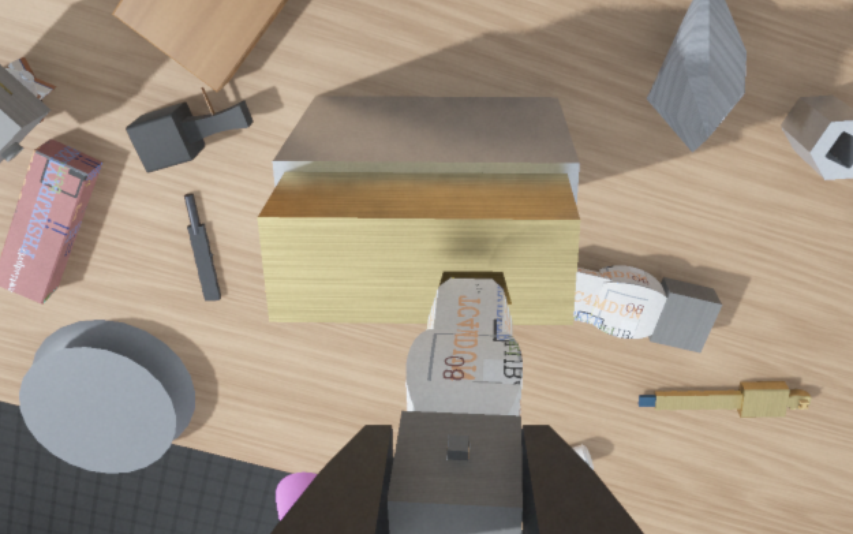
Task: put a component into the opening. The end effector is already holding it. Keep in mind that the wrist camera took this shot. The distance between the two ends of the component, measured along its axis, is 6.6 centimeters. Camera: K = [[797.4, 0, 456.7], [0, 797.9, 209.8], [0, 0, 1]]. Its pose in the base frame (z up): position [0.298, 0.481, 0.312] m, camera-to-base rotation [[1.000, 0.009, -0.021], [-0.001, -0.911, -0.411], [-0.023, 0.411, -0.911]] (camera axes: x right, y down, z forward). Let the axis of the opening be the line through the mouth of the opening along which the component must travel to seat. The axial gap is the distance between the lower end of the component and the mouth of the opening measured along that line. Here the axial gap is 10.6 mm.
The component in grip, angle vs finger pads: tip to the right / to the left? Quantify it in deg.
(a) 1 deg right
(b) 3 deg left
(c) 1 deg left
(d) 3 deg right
d
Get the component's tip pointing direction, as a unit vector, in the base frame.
[0.04, 0.11, -0.99]
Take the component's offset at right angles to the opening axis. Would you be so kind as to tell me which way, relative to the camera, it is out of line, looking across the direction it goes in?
Toward the camera
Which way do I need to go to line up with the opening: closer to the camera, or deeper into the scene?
Deeper into the scene.
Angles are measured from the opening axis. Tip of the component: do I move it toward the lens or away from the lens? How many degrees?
Away from the lens, 6°
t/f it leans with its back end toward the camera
false
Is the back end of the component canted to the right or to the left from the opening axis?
left
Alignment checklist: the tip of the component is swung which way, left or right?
right
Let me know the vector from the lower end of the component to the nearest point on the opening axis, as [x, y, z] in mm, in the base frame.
[0.3, -5.6, 0.0]
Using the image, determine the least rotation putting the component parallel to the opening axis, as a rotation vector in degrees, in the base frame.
[-6, 2, 0]
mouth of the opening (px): (472, 287)
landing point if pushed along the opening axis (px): (471, 268)
